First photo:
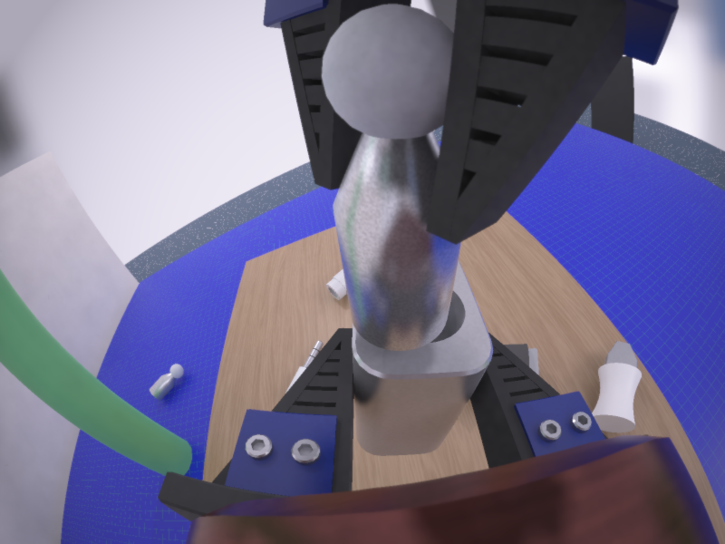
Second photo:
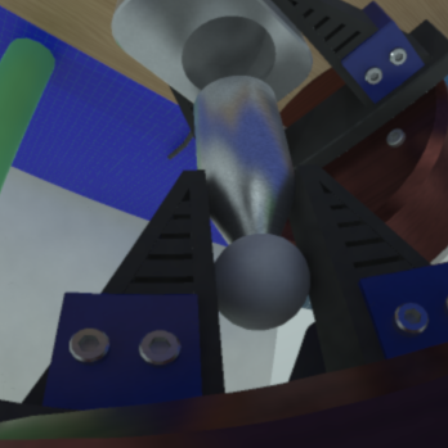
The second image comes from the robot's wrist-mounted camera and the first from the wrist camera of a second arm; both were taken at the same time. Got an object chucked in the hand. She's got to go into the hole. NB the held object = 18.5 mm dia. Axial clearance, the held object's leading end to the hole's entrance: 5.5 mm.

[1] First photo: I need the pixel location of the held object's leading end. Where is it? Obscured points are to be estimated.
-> (399, 311)

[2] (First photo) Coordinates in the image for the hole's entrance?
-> (419, 306)

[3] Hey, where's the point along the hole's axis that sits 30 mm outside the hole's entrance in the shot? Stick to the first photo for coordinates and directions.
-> (438, 175)

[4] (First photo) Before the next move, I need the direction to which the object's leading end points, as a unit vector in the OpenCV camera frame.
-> [0.08, 0.73, 0.68]

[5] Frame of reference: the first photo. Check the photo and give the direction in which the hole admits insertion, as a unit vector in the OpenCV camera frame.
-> [0.00, 0.79, 0.61]

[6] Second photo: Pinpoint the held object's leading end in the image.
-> (234, 105)

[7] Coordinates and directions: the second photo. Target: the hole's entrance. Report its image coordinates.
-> (229, 58)

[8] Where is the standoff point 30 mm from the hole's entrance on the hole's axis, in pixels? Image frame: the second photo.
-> (248, 154)

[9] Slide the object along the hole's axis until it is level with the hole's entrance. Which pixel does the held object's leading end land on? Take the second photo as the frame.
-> (232, 90)

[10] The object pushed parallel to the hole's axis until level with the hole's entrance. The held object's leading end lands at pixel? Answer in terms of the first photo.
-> (397, 330)

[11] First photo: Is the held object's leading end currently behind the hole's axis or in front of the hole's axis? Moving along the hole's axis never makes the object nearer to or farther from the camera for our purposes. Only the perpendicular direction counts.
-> in front

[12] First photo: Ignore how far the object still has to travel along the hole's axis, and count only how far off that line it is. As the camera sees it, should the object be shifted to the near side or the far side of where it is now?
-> the far side

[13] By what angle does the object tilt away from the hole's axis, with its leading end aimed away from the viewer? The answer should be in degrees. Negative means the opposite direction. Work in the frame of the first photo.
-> 6

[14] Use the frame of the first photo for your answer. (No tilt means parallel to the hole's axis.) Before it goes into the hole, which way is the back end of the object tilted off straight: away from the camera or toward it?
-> The back end is tilted 6° toward the camera.

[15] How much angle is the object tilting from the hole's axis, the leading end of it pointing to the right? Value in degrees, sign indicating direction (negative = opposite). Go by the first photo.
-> 3

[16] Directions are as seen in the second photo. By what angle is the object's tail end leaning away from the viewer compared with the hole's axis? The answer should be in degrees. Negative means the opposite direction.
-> 7

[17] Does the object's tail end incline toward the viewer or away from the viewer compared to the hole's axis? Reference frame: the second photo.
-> away
